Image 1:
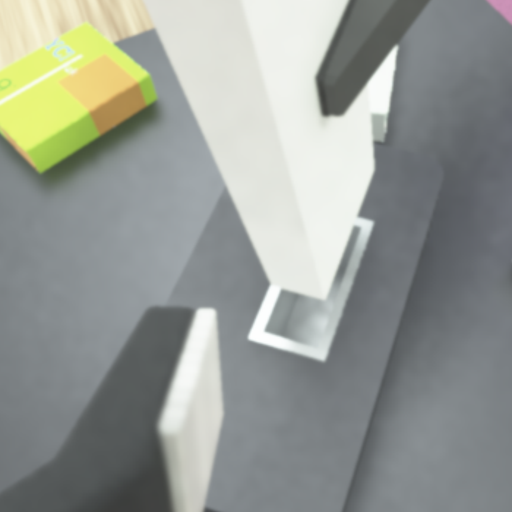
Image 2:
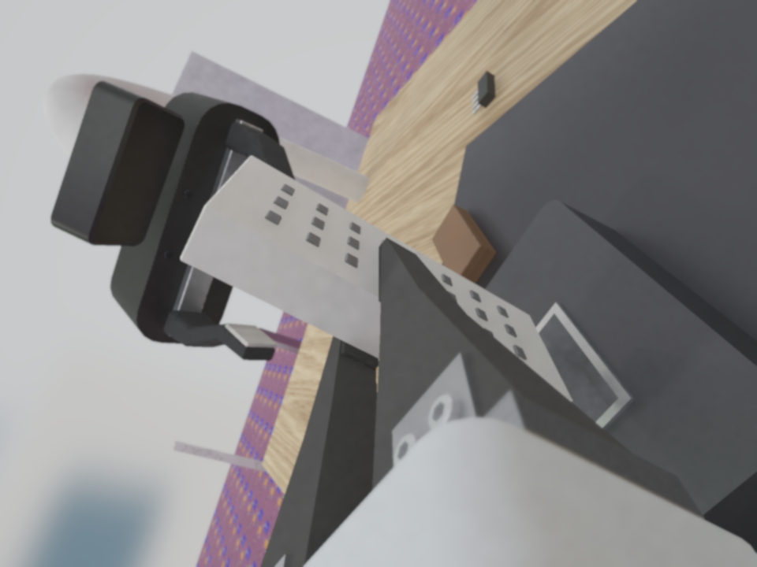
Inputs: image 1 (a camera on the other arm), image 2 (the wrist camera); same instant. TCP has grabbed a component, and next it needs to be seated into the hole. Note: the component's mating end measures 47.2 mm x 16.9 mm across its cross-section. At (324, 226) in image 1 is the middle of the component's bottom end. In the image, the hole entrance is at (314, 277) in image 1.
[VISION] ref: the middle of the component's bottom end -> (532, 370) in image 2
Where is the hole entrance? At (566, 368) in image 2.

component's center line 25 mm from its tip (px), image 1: (313, 177)
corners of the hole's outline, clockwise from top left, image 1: (311, 213), (362, 226), (317, 348), (262, 332)
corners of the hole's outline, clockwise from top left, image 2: (554, 312), (618, 398), (582, 436), (527, 346)
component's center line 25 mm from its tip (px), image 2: (475, 338)
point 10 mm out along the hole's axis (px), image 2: (546, 360)
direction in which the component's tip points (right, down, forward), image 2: [0.85, 0.46, 0.25]
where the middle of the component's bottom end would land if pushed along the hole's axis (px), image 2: (573, 385)
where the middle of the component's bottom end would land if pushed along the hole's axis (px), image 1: (325, 260)
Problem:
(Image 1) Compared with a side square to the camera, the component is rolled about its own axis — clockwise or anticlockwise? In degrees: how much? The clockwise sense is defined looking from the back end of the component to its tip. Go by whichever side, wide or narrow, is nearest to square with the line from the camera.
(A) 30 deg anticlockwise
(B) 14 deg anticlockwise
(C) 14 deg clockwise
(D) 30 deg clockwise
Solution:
D
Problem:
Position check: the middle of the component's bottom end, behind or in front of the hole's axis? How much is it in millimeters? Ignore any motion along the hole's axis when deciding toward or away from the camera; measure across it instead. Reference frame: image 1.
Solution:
behind, 6.5 mm
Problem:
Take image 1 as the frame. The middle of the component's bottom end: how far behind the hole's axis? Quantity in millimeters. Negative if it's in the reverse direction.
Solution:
+6.5
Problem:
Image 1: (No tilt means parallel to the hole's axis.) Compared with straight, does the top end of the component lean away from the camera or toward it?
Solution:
toward
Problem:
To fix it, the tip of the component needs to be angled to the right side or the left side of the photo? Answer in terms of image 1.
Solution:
It needs to be angled to the left side.
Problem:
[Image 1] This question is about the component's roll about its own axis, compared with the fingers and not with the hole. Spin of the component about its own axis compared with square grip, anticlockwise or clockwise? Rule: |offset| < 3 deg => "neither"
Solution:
neither
